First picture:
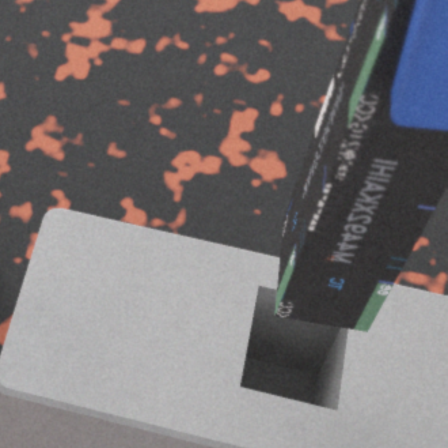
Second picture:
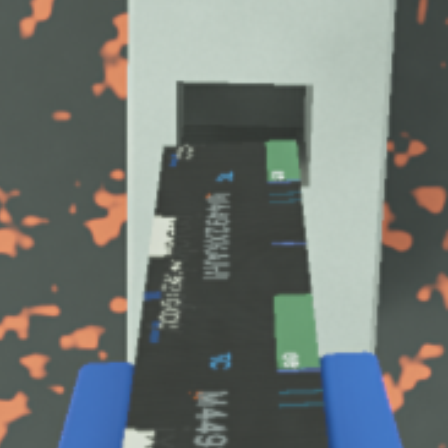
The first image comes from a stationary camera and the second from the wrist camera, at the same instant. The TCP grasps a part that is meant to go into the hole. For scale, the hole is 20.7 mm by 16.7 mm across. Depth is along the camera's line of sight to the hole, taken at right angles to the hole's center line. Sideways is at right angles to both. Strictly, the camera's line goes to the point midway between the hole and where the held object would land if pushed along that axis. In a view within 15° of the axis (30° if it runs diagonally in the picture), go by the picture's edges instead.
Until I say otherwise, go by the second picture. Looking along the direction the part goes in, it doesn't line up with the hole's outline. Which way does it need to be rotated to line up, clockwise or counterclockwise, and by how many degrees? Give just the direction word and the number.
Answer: clockwise 4
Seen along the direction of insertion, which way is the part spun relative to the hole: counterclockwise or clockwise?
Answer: It's spun counterclockwise.
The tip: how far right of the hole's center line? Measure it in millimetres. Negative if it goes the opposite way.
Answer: -1.4
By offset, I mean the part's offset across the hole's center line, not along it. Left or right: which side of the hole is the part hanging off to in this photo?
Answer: left
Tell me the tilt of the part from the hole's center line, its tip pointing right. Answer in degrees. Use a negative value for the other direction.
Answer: -1
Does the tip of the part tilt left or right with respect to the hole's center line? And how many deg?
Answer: 1 degree left
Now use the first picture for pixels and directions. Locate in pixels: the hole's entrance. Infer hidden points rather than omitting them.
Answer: [296, 346]
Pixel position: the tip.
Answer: [323, 274]
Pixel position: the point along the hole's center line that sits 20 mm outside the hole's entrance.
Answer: [321, 289]
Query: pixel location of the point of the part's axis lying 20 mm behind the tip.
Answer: [353, 206]
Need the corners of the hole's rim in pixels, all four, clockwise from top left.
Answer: [258, 285], [351, 306], [337, 410], [239, 386]
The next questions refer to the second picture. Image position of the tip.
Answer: [232, 190]
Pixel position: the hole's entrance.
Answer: [243, 134]
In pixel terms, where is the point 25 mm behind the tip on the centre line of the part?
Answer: [231, 265]
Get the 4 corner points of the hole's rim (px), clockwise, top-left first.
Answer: [176, 81], [313, 84], [309, 187], [175, 183]
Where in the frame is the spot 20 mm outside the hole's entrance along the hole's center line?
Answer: [242, 183]
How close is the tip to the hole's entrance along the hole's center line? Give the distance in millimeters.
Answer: 22.1 mm
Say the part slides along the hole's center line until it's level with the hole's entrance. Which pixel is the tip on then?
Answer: [234, 136]
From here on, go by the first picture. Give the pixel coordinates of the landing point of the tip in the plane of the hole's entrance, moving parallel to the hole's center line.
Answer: [296, 338]
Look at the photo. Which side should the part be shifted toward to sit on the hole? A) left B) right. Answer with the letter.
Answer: B
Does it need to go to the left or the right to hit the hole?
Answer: right
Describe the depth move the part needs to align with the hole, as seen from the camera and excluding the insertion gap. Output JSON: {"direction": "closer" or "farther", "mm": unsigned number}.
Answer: {"direction": "closer", "mm": 1.3}
